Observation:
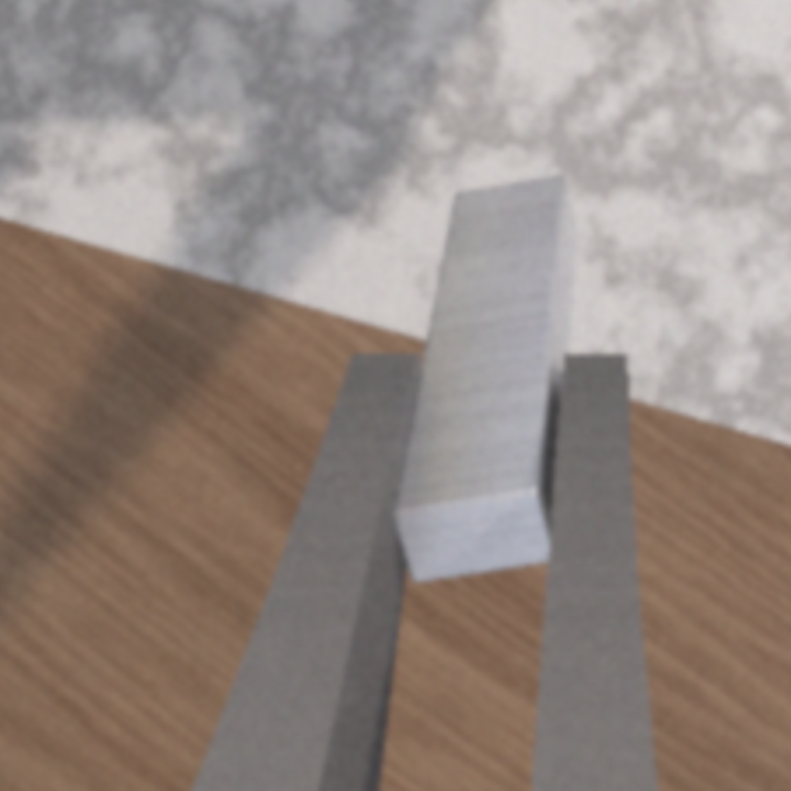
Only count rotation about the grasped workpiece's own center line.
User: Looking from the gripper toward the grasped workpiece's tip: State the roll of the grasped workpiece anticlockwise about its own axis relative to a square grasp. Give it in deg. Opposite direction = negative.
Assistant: 11.1
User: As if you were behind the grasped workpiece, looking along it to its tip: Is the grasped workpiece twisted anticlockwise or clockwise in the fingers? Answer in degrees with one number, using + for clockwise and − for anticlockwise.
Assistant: -11.1
